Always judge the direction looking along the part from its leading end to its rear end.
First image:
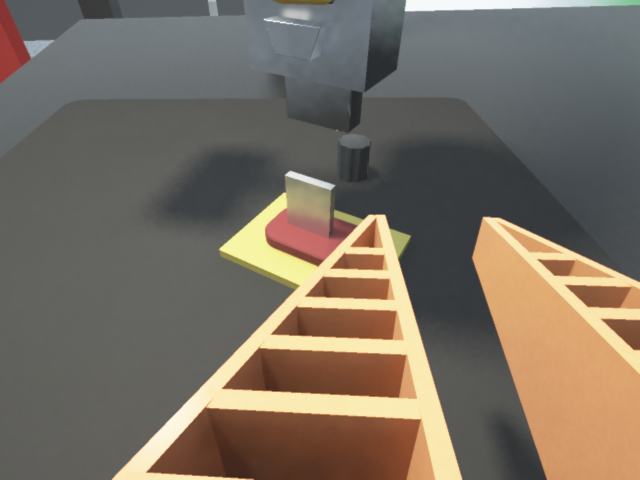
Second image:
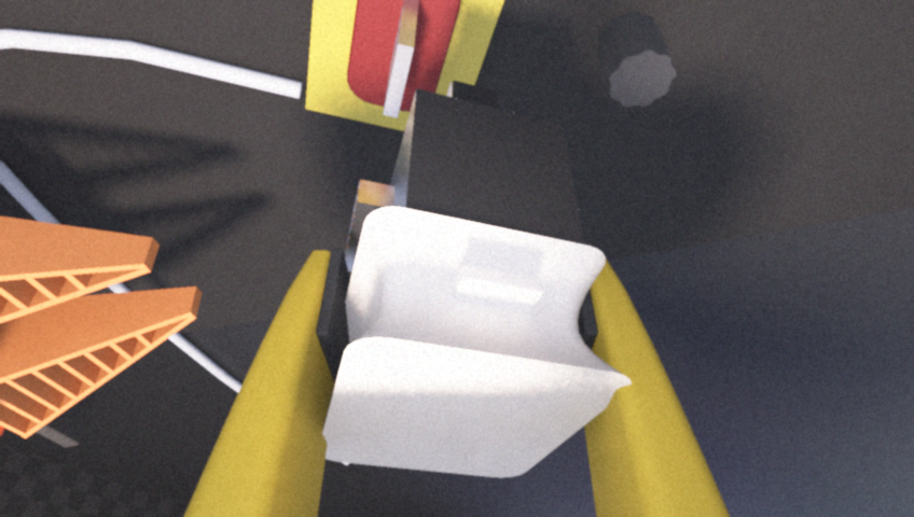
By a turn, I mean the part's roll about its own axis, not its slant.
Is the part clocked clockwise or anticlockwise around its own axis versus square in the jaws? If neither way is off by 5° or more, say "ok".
Anticlockwise
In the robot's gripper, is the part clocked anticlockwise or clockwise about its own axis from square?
Anticlockwise
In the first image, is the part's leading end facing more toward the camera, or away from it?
Away
